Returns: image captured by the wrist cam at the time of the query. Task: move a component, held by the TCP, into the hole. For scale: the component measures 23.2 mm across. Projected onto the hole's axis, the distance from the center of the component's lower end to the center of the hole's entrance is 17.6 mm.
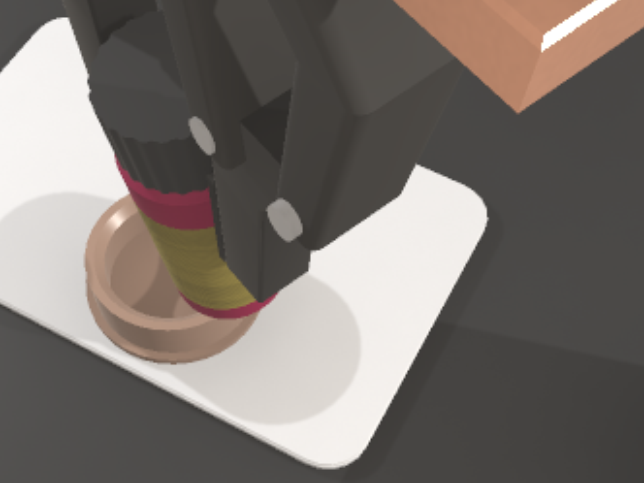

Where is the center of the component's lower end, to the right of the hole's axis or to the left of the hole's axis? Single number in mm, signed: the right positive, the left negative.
+13
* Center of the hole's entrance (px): (170, 253)
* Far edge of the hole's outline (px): (164, 198)
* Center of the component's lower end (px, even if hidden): (232, 270)
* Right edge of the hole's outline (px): (238, 245)
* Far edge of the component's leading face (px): (225, 230)

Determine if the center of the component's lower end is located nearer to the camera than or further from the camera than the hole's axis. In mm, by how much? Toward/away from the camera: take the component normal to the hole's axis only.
18 mm nearer

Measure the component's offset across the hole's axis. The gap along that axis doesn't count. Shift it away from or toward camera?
Away

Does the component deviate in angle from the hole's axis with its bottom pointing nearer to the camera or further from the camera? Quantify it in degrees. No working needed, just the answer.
3° further

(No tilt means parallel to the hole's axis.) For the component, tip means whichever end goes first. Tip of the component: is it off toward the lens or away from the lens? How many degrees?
Away from the lens, 3°
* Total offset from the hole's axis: 22 mm
